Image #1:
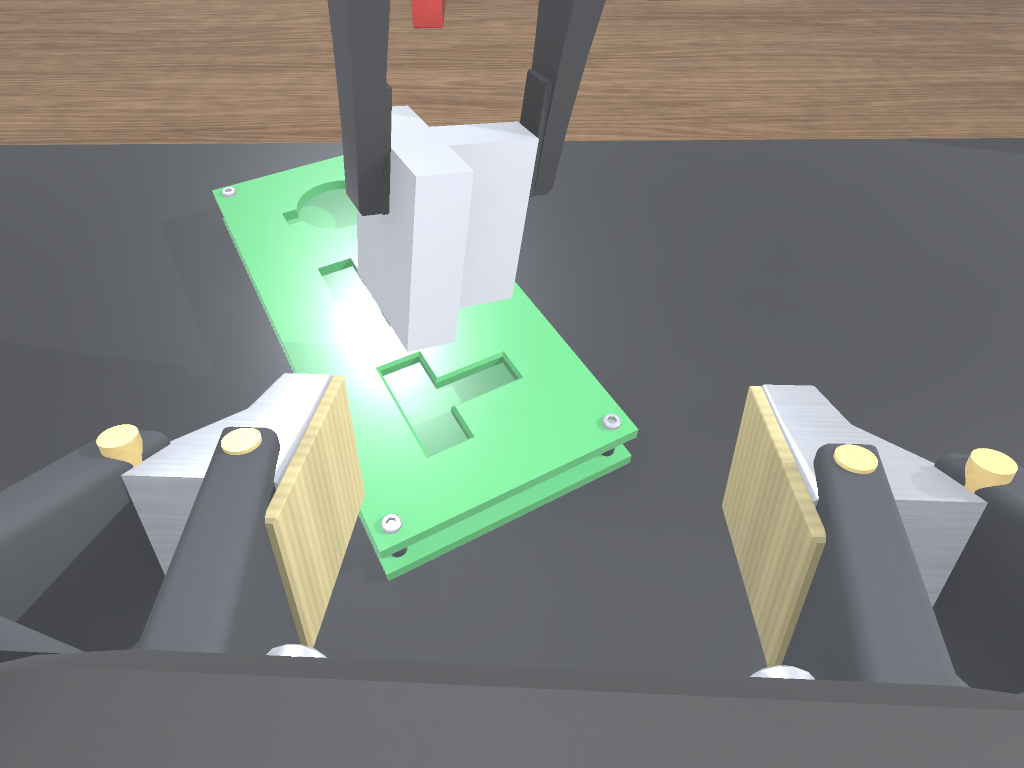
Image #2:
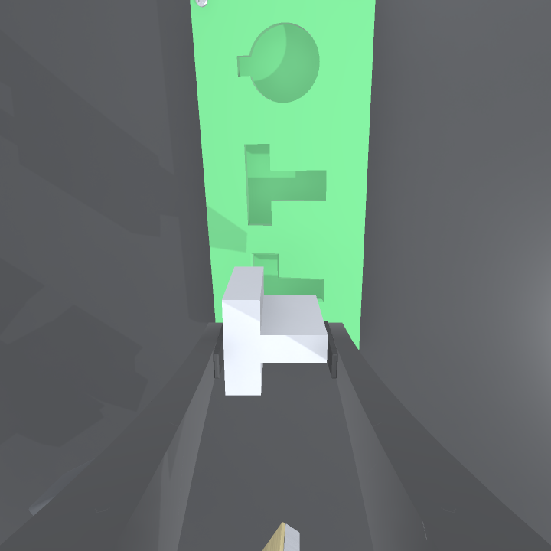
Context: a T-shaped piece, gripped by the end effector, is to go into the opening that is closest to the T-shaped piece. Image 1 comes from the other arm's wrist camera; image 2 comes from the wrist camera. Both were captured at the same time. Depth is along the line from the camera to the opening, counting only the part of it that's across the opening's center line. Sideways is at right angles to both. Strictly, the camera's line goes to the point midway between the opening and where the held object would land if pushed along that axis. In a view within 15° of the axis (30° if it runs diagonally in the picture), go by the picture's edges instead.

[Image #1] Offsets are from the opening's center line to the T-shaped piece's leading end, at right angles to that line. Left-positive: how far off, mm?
2 mm
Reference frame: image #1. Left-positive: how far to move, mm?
-2 mm
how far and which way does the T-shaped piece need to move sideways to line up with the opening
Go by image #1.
2 mm right
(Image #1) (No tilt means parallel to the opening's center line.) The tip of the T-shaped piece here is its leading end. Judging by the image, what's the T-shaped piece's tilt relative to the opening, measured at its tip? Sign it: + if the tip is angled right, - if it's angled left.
-9°
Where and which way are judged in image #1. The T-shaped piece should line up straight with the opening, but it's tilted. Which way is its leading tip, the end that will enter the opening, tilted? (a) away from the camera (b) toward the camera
b
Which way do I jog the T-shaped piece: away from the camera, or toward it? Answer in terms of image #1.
toward
